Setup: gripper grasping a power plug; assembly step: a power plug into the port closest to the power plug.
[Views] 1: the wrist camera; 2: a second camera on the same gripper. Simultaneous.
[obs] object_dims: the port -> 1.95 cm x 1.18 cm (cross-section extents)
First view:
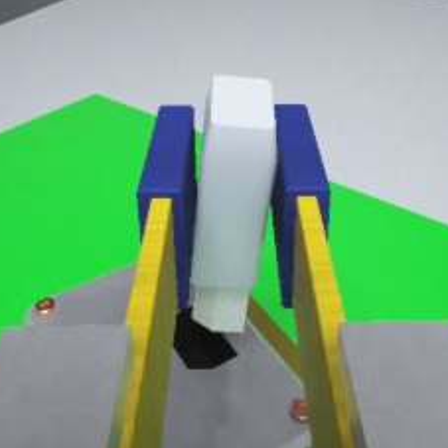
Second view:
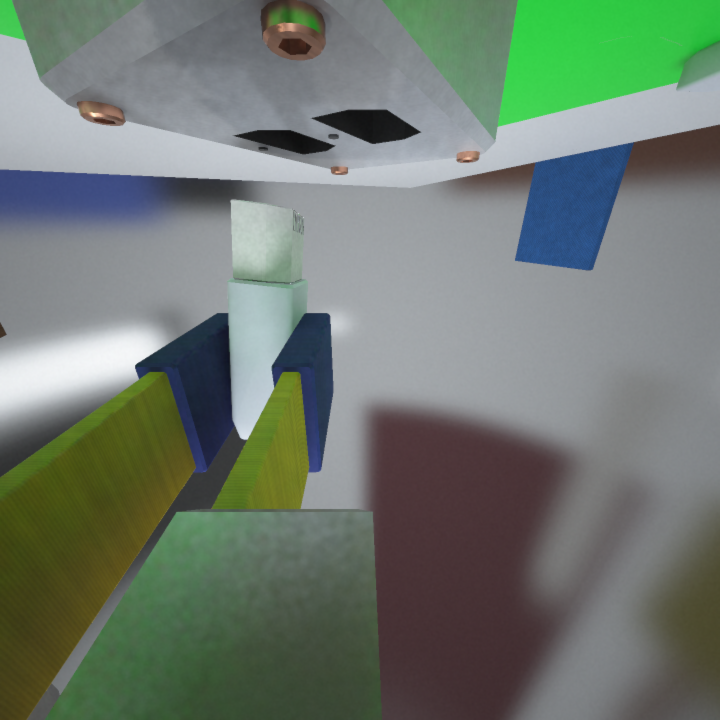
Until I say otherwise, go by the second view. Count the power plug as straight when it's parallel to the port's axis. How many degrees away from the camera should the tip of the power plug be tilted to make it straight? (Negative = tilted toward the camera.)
-4.8°
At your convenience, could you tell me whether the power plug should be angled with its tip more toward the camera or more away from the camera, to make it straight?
Toward
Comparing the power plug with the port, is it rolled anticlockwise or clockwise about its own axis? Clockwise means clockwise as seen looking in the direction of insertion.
clockwise
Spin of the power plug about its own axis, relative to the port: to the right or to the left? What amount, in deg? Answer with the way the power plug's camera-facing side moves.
32.0 degrees right
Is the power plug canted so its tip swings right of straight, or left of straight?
Right
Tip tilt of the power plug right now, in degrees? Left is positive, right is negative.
-7.3°
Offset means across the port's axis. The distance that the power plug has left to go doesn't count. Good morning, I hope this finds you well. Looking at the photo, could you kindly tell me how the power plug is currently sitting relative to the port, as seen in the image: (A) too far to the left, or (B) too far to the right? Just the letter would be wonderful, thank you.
A
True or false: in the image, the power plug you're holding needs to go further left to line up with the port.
False
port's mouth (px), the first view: [196, 338]
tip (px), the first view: [218, 296]
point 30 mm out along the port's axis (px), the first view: [191, 236]
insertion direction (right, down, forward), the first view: [0.01, 0.93, 0.38]
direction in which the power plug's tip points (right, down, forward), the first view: [-0.10, 0.88, 0.47]
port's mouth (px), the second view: [292, 142]
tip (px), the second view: [273, 210]
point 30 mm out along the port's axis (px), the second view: [304, 291]
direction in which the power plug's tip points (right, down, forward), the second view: [0.11, -0.94, -0.32]
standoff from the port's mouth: 12.2 mm
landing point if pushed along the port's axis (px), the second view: [266, 143]
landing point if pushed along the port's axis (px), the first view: [219, 336]
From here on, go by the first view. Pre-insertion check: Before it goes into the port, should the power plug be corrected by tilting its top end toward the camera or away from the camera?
Its top end should be tilted 6.6° away from the camera.
